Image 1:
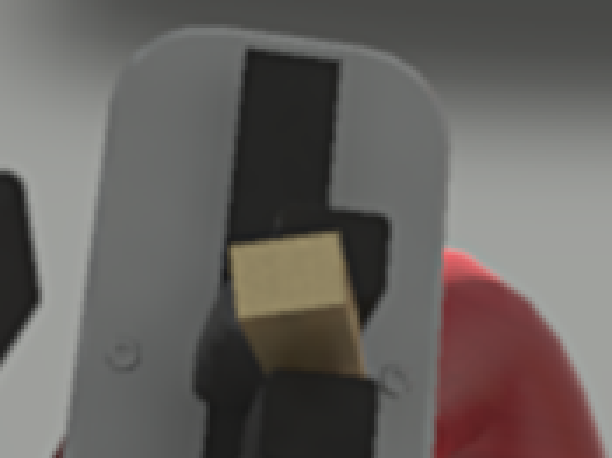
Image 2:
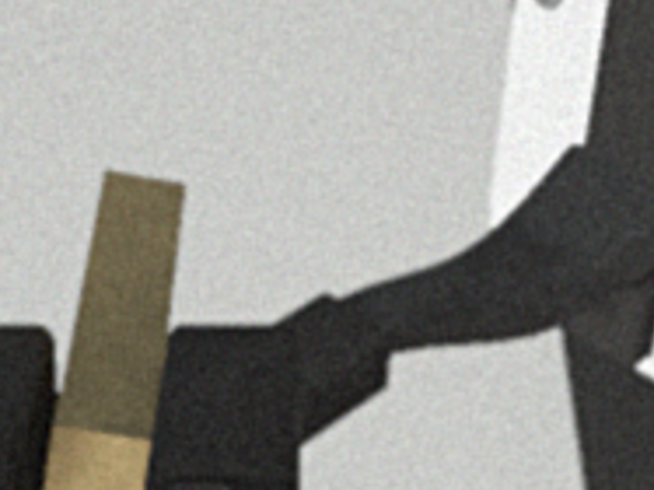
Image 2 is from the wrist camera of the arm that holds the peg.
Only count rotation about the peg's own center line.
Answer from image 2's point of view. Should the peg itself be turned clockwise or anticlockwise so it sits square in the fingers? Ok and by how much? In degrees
Anticlockwise, 11°
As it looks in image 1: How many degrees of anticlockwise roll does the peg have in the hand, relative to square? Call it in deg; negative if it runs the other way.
+11
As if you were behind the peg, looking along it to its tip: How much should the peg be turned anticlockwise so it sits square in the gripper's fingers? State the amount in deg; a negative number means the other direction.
+11
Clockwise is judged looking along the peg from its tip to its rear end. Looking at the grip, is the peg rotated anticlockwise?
Yes
